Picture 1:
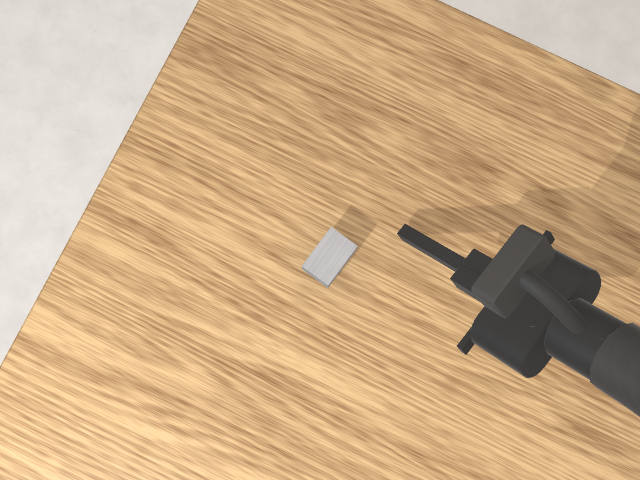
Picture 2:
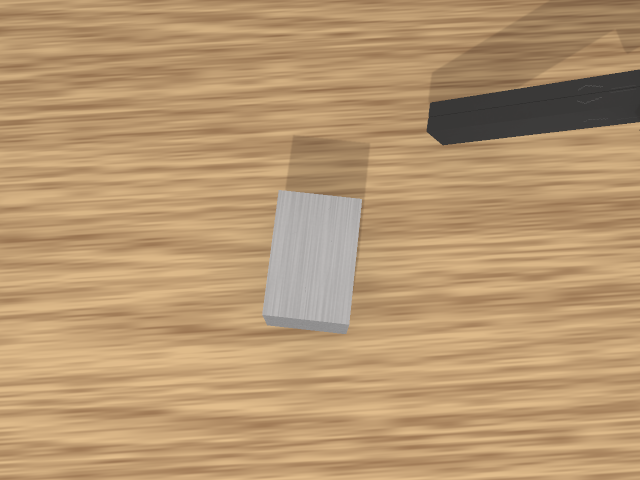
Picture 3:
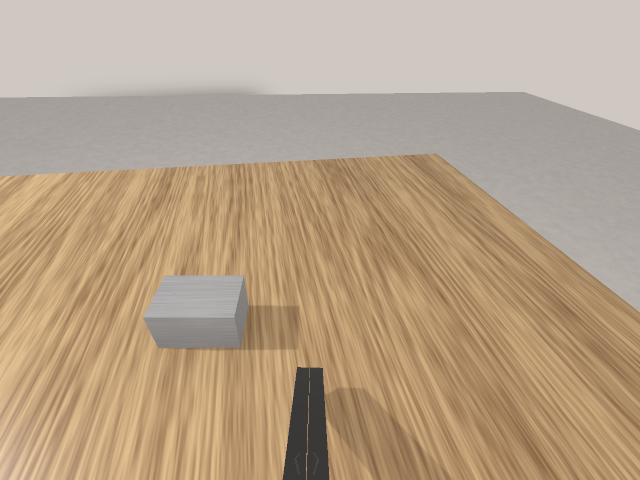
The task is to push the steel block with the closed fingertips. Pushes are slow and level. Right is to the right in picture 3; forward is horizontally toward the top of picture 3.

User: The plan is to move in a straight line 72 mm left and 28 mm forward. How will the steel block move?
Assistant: It slides, and turns clockwise by about 10° (seen from above).

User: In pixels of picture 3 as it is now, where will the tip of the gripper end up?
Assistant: [177, 328]

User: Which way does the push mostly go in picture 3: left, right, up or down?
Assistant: left

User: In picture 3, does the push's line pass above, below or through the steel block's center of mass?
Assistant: Below it
